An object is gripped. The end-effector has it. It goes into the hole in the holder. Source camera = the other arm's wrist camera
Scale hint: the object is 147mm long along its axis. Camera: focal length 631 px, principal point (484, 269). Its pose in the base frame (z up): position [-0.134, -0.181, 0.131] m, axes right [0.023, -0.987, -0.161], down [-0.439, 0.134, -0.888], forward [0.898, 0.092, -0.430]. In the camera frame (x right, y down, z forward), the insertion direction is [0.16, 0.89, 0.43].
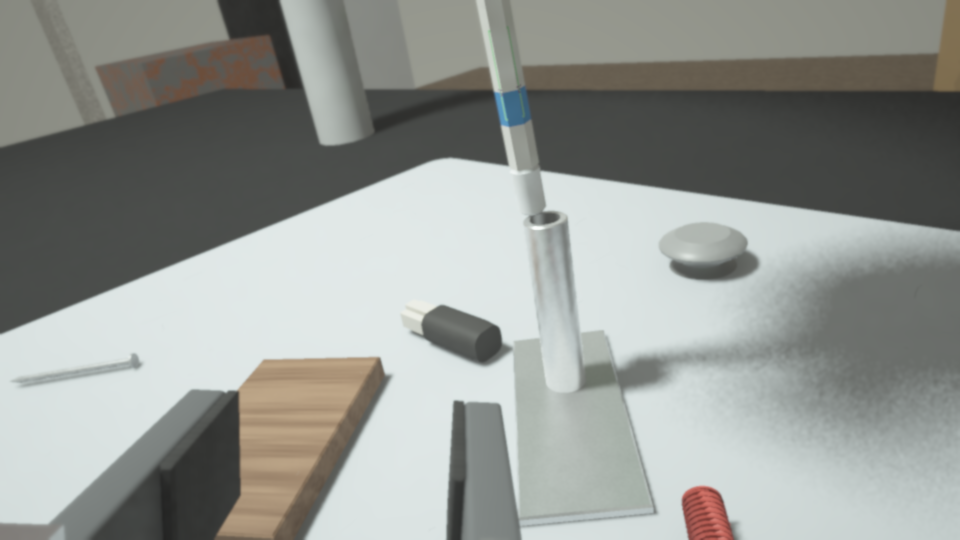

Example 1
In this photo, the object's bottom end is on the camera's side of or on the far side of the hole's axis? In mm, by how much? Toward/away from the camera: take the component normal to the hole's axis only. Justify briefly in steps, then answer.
Lower end at (532, 210), hole at (545, 218)
Gap along the axis ≈ 0.3 mm
Pushed straight in, it lands at (533, 211)
Its miss has a component of 8.4 px away from the camera
Scale that way ≈ 1.22 px/mm
Offset = 8.4 / 1.22 = 6.9 mm
Answer: Far side, 6.9 mm
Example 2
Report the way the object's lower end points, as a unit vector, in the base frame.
[0.03, -0.05, -1.00]
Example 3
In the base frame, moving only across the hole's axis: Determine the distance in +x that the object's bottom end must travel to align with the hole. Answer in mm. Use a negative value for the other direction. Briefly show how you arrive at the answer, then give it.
Move right ≈ 3.3 mm, along [-0.01, -1.00, 0.00]
Move away from the camera ≈ -6.8 mm, along [1.00, -0.01, 0.00]
x: 3.3 × -0.01 + -6.8 × 1.0 = -6.8 mm
Answer: -6.8
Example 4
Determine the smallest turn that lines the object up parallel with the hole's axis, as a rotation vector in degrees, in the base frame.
[3, 2, 0]
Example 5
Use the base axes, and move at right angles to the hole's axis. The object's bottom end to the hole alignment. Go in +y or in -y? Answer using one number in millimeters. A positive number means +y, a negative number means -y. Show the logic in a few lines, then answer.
Move right ≈ 3.3 mm, along [-0.01, -1.00, 0.00]
Move away from the camera ≈ -6.8 mm, along [1.00, -0.01, 0.00]
y: 3.3 × -1.0 + -6.8 × -0.01 = -3.2 mm
Answer: -3.2
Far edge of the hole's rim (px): (544, 213)
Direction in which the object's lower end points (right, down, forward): [0.21, 0.87, 0.46]
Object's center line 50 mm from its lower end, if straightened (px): (509, 39)
